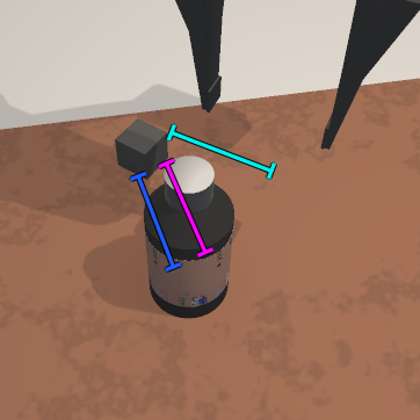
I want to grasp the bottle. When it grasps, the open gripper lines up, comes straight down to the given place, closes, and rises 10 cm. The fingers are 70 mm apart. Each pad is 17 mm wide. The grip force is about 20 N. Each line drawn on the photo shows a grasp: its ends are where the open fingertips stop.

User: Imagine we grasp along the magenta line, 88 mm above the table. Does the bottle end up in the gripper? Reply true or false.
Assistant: true
